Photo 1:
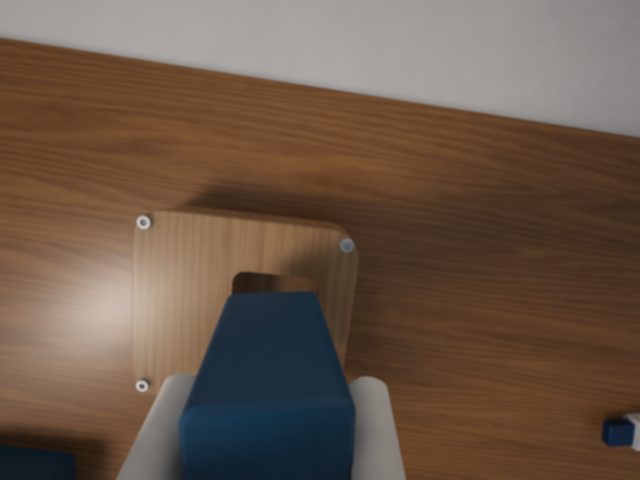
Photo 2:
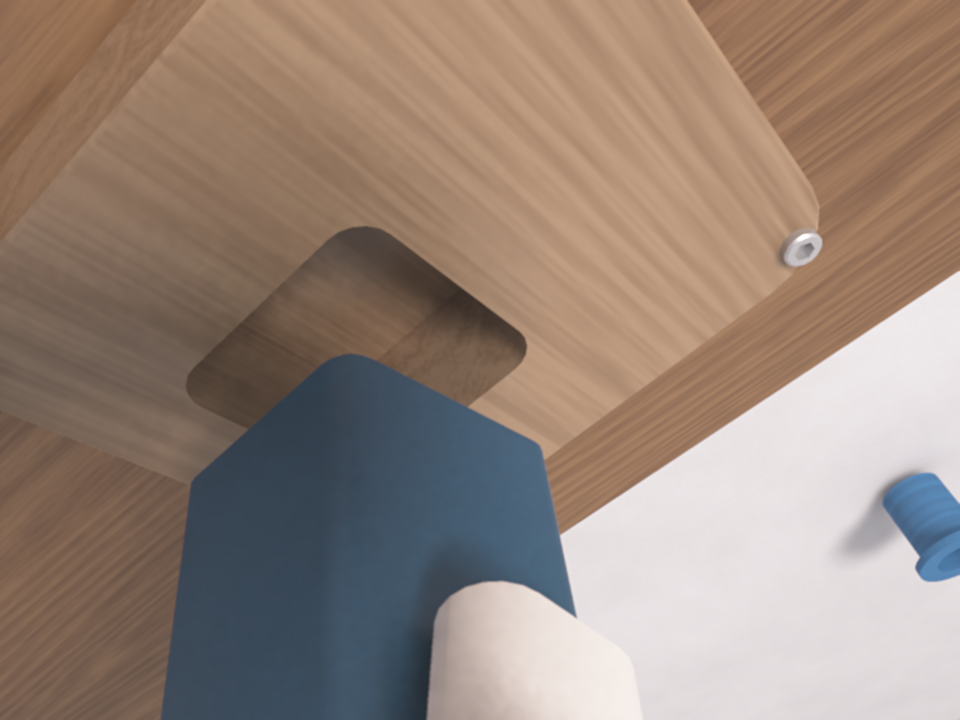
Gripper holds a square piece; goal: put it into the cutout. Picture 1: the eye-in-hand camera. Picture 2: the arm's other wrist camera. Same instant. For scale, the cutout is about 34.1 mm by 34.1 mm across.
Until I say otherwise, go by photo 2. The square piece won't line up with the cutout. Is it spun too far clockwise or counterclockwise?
It's spun 6° too far counterclockwise.
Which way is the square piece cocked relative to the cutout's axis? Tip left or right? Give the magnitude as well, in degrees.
Right, 7°
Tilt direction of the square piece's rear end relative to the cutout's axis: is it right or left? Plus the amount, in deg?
Left, 7°
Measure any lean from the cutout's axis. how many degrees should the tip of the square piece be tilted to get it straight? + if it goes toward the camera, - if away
-4°
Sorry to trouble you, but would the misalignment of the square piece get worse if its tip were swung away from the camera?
No
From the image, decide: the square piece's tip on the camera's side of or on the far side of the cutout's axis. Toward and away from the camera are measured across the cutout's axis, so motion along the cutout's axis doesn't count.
Far side
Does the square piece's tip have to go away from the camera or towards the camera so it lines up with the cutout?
Towards
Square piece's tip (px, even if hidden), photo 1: (273,332)
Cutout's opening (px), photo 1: (273,315)
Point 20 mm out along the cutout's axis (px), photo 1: (264,339)
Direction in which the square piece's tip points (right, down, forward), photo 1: [-0.13, -0.22, 0.97]
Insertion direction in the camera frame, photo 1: [0.01, -0.19, 0.98]
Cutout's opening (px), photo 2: (364,368)
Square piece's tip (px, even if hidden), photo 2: (369,463)
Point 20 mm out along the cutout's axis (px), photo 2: (389,489)
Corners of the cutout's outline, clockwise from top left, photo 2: (168,391), (358,210), (541,348), (368,485)
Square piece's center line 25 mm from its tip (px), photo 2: (377,671)
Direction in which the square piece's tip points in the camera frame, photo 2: [-0.12, -0.74, 0.66]
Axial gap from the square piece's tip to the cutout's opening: 14.4 mm
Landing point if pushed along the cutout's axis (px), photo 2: (352,379)
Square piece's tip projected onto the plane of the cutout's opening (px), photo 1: (278,316)
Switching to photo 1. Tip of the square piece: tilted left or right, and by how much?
Left by 8°
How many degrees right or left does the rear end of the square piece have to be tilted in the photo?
8° left.
